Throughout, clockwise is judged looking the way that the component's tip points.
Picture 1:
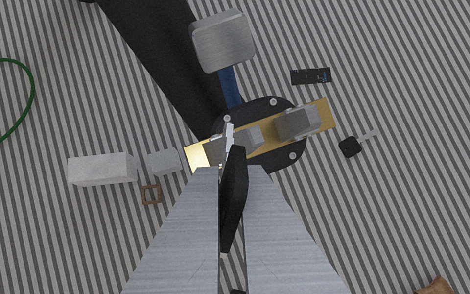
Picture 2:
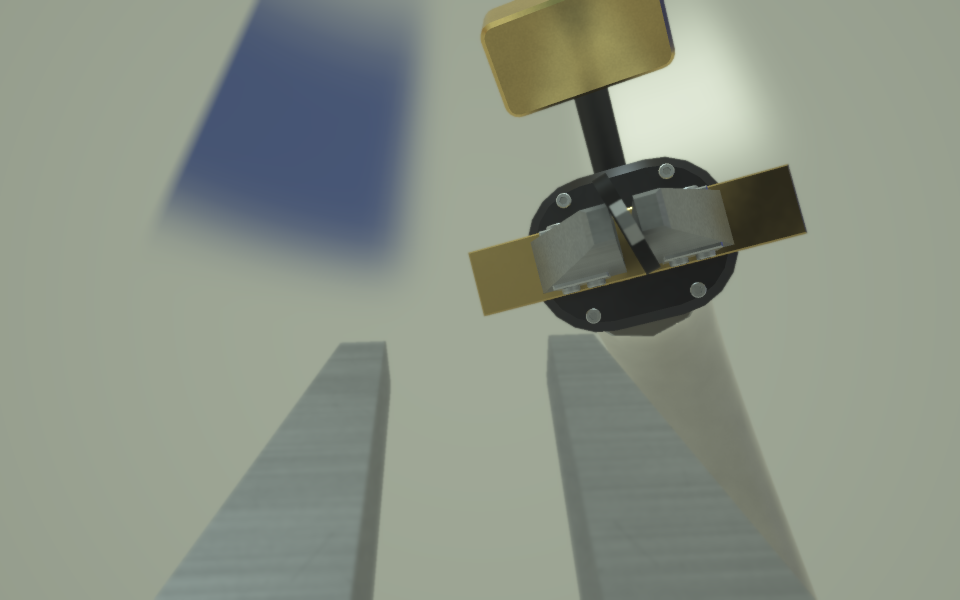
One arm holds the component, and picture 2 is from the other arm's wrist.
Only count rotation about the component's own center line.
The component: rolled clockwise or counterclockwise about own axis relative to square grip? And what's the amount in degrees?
Clockwise, 15°

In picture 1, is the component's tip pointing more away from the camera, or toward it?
Away
